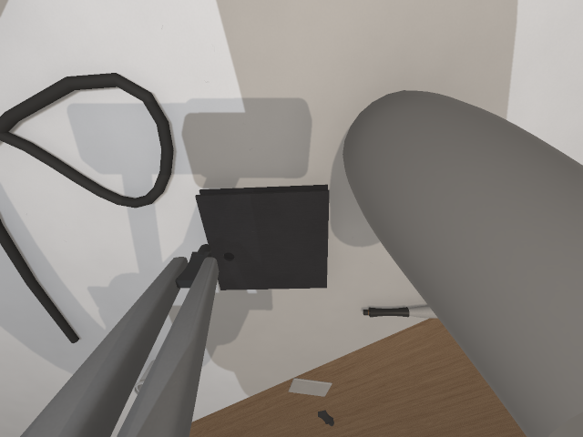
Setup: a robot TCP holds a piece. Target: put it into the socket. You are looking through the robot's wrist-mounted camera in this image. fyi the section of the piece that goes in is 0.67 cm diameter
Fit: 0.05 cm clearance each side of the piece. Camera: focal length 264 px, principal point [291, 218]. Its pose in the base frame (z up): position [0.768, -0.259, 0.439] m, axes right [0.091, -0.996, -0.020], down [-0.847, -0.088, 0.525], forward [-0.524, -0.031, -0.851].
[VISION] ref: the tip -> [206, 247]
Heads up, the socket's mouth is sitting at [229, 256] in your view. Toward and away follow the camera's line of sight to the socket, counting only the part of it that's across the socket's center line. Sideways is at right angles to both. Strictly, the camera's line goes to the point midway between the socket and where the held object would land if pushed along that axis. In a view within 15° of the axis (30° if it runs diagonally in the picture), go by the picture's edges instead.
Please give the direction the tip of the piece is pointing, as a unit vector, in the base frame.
[-0.01, -0.04, -1.00]
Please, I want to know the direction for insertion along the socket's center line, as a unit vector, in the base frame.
[0.00, 0.00, -1.00]
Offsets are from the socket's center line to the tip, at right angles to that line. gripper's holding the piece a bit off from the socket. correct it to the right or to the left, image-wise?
to the right
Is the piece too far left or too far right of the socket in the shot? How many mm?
Left, 14.8 mm
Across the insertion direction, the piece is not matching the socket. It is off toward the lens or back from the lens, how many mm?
Toward the lens, 17.6 mm.
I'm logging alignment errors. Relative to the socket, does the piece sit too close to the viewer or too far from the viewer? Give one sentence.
It sits too close to the viewer.
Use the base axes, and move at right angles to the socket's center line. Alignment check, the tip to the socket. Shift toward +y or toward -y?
-y
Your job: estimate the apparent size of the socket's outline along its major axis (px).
11 px
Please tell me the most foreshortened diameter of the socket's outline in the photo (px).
8 px
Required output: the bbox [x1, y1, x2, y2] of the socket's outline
[223, 252, 234, 261]
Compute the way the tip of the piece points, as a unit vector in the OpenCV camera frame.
[0.06, -0.51, 0.86]
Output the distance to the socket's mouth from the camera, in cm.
18.6 cm
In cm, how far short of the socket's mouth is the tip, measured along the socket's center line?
1.81 cm
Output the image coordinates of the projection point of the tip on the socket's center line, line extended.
[222, 275]
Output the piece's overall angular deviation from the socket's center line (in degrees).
2.5°
